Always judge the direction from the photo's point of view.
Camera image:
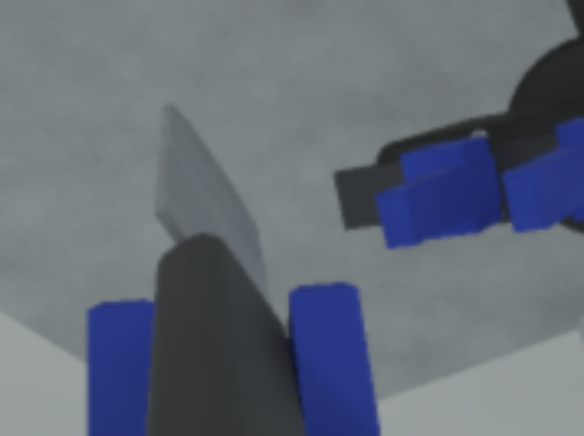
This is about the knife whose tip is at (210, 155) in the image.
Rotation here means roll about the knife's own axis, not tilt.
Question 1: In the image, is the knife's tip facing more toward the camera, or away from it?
Away
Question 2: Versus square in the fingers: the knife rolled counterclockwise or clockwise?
Counterclockwise
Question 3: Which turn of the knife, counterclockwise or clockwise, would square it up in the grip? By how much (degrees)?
29° clockwise
